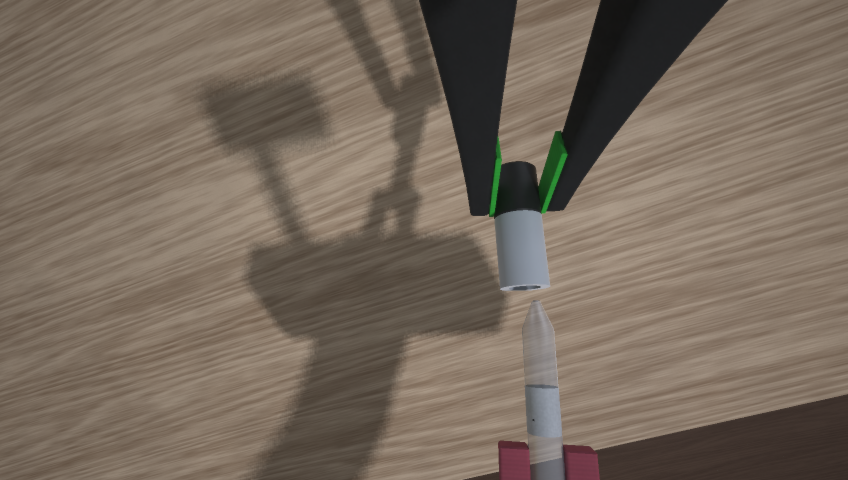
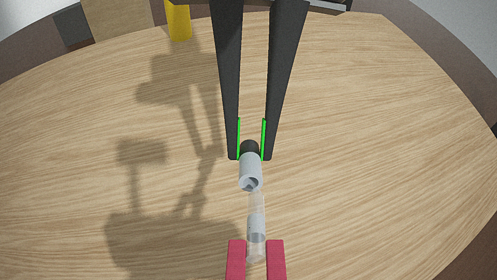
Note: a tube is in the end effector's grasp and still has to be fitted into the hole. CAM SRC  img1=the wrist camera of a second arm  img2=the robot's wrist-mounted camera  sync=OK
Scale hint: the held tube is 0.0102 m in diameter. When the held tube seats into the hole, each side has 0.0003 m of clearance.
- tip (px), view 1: (535, 300)
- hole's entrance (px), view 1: (524, 287)
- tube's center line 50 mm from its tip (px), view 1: (546, 468)
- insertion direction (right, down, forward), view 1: [-0.03, -0.96, 0.27]
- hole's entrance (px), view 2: (250, 183)
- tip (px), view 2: (255, 187)
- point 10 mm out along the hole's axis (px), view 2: (251, 193)
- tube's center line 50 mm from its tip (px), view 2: (256, 253)
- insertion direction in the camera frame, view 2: [-0.03, -0.50, 0.86]
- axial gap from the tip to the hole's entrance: 0.005 m
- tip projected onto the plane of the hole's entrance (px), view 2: (255, 183)
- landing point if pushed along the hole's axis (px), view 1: (534, 287)
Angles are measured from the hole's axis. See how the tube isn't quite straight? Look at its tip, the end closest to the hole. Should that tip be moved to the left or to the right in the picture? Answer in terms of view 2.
Left
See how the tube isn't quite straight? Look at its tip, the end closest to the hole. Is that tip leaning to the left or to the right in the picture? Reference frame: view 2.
Right
